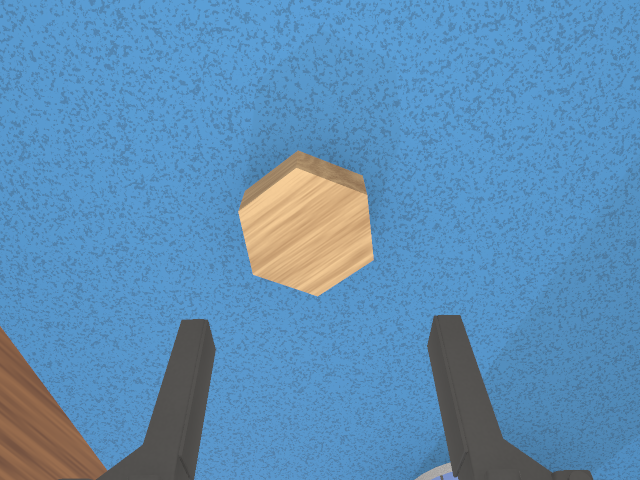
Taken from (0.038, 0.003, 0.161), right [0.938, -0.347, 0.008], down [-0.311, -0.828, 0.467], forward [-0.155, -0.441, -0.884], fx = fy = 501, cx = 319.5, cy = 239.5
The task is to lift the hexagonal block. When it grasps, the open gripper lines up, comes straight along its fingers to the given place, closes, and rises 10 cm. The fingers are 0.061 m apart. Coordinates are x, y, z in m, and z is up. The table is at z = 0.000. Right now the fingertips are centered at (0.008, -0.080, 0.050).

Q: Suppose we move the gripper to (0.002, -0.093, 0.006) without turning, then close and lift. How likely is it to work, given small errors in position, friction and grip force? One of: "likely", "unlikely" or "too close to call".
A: unlikely
